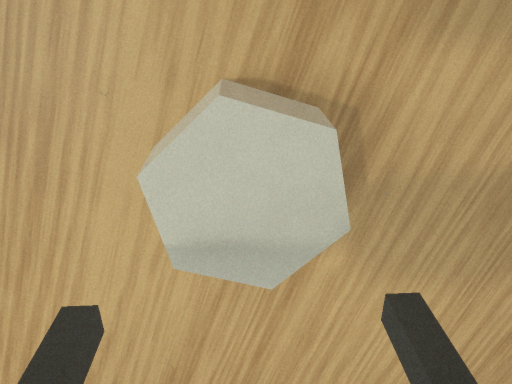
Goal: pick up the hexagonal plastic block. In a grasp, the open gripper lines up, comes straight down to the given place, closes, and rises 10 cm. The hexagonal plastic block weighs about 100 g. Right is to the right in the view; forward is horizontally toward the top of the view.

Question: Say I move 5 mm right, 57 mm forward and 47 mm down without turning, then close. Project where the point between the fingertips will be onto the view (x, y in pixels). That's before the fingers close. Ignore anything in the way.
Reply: (253, 83)

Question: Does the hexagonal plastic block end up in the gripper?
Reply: No

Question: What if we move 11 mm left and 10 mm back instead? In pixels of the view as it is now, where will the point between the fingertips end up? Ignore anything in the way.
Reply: (207, 337)

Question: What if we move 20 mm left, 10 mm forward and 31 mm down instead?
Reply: (185, 226)

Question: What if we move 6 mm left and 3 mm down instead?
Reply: (222, 302)
